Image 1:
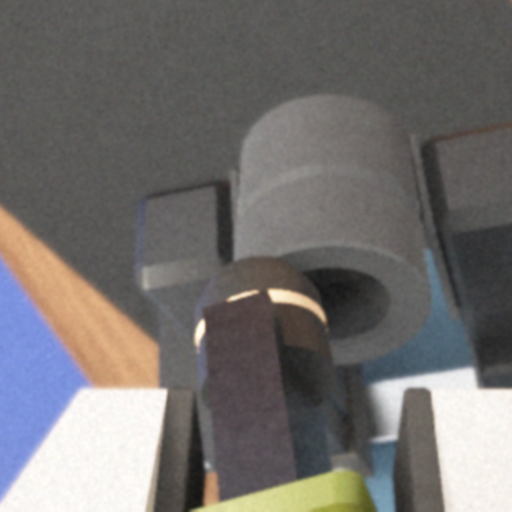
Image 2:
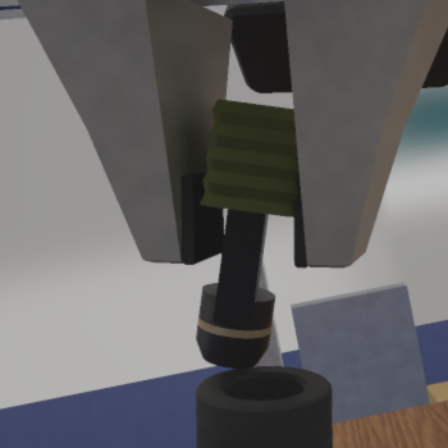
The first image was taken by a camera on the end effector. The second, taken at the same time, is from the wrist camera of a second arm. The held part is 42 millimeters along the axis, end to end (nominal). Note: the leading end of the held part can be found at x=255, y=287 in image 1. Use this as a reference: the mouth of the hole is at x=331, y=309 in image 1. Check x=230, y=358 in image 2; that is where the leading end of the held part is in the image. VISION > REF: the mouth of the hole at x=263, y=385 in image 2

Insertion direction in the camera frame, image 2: [0.01, 1.00, 0.01]
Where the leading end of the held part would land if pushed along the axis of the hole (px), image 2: x=230, y=370
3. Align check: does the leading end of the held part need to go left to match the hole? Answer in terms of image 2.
No
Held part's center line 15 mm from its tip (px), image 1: x=274, y=424
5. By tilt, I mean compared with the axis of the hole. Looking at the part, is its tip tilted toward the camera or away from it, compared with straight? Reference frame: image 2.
away
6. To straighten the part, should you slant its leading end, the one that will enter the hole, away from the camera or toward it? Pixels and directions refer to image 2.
toward
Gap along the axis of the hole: 1.9 mm
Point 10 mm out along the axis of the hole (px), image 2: x=263, y=320
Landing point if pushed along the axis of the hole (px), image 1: x=255, y=271
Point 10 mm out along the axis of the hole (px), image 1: x=334, y=395
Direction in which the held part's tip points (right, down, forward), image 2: [-0.13, 0.99, 0.04]
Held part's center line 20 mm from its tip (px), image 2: x=246, y=239
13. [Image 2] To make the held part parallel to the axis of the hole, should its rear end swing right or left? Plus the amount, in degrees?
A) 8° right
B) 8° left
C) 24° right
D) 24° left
B
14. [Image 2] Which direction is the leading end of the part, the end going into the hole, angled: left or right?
left
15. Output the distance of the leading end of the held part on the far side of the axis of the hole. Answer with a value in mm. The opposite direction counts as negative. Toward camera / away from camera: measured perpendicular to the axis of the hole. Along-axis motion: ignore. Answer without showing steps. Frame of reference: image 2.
8.4
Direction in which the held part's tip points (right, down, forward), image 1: [-0.15, -0.63, 0.76]
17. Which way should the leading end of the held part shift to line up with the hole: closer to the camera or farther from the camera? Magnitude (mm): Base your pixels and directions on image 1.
6.2 mm farther
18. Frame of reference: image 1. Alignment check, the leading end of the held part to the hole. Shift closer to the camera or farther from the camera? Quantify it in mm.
6.2 mm farther
